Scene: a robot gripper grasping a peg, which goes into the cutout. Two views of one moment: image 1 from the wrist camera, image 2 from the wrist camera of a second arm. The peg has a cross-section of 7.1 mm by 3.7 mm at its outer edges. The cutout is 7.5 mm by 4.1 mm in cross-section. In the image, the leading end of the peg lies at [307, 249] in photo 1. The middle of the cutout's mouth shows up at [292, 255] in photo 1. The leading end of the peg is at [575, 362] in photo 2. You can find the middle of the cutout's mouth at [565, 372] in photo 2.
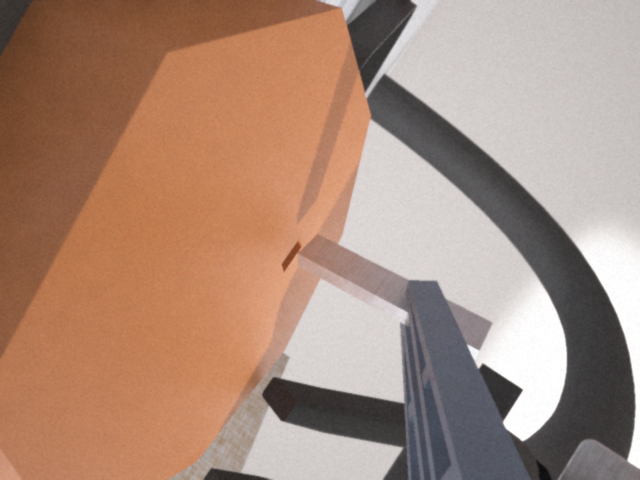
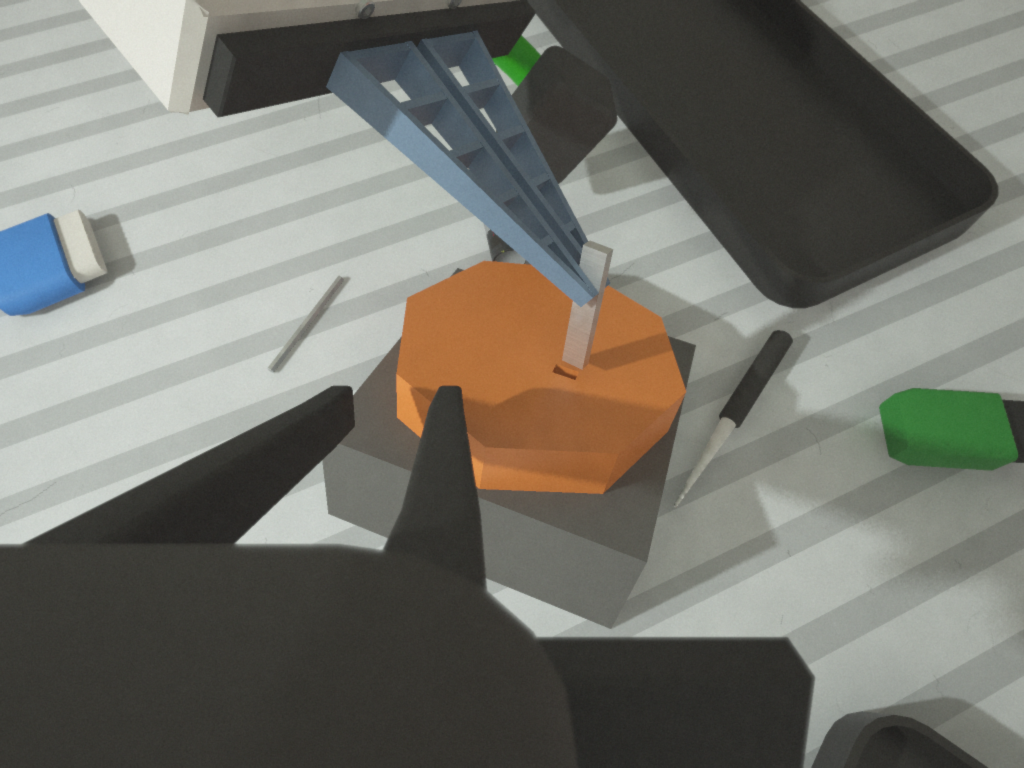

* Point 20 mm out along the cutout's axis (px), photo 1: [374, 296]
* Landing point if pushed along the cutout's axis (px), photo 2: [573, 369]
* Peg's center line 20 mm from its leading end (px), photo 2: [586, 306]
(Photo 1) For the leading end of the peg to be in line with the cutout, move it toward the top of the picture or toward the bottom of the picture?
Down
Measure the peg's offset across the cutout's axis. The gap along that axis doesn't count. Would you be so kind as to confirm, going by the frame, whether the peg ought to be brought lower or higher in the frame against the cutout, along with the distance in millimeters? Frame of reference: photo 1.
Lower, 3 mm
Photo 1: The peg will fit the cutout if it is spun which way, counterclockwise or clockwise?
counterclockwise
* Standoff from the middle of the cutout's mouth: 3 mm
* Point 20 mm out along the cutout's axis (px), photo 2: [578, 321]
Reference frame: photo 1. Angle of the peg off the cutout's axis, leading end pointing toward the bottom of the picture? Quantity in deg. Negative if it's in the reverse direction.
-1
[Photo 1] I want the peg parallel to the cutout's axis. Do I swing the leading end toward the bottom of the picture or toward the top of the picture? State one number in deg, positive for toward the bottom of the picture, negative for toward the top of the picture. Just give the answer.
1
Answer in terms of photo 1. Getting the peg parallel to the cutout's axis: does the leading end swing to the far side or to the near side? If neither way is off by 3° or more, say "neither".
Near side
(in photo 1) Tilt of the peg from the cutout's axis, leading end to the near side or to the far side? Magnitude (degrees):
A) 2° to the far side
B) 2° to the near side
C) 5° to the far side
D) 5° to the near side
C
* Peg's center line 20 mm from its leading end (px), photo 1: [391, 293]
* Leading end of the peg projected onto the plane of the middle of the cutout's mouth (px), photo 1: [295, 243]
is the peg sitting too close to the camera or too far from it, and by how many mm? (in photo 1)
too close to the camera, 1 mm
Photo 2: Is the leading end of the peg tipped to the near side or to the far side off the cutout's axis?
Near side
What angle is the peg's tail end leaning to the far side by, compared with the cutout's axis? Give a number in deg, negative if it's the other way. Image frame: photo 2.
4
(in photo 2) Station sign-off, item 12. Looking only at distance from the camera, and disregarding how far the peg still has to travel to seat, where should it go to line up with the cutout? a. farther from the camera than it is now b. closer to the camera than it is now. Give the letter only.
b
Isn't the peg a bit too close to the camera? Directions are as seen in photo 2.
No
